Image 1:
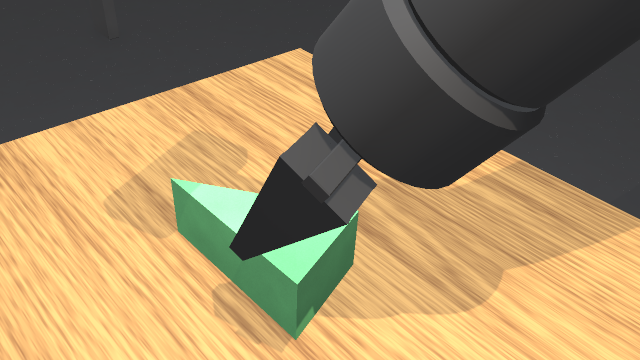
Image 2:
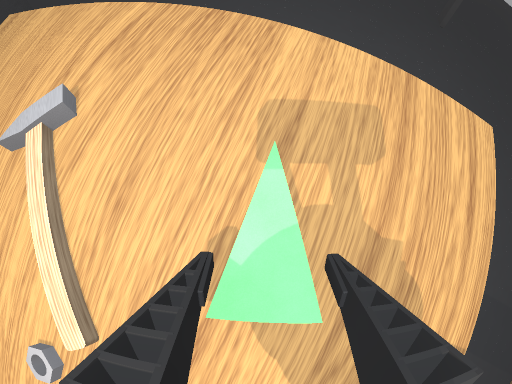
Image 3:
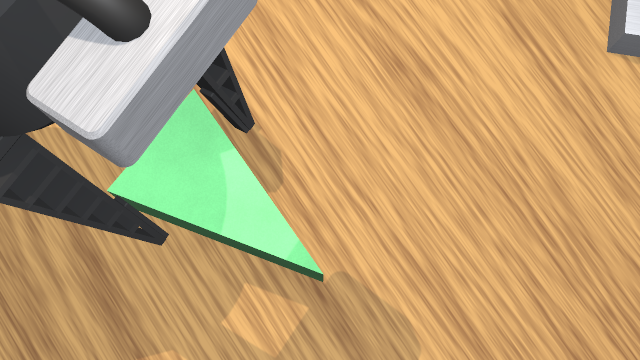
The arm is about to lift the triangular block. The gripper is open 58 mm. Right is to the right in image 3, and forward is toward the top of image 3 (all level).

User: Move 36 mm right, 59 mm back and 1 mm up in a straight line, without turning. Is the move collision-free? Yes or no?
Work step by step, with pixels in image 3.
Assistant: Path of the gripper's tip: (203, 180) to (279, 309)
Height above the table: 45 mm to 47 mm
Nothing is in the way.
Answer: Yes
